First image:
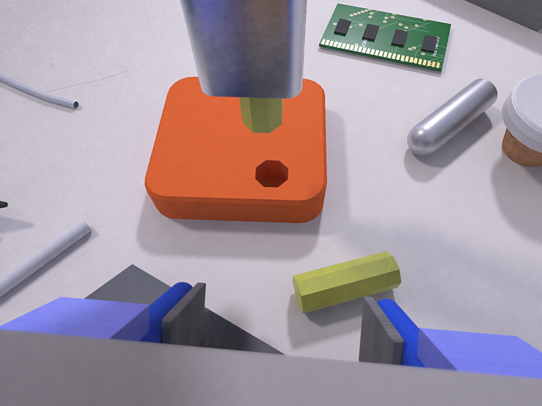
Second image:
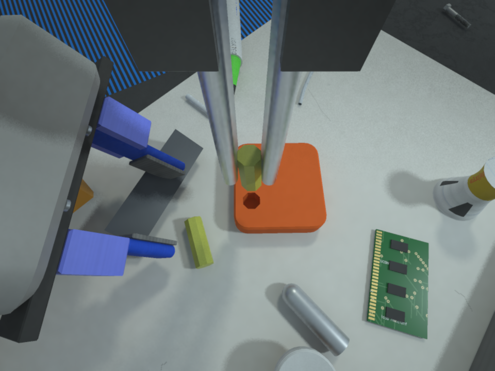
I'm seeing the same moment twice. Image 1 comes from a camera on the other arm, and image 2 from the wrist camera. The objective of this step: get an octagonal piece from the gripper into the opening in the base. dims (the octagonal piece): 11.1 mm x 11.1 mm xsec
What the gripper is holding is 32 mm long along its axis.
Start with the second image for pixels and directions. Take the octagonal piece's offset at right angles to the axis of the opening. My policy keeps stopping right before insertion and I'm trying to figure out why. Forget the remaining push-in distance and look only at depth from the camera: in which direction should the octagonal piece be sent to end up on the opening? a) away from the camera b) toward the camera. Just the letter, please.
b
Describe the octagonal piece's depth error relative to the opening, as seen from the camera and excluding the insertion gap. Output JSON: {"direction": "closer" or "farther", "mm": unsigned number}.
{"direction": "farther", "mm": 1.8}
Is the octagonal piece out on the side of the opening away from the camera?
Yes
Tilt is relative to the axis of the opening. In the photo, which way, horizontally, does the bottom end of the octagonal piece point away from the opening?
Right
